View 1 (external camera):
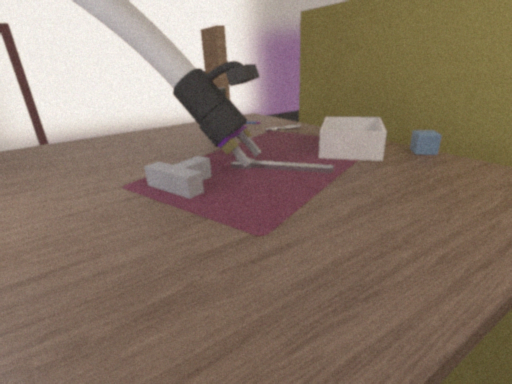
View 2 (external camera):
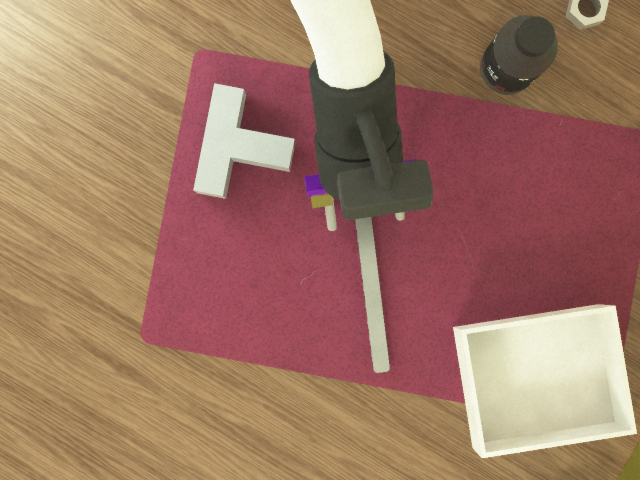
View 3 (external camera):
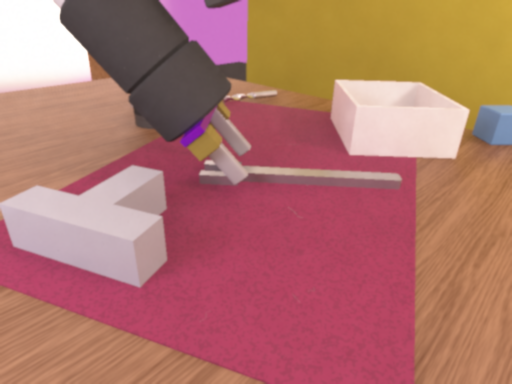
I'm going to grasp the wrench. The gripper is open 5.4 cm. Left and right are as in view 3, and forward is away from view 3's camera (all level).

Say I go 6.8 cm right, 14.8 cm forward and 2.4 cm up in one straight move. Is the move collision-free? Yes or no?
Yes
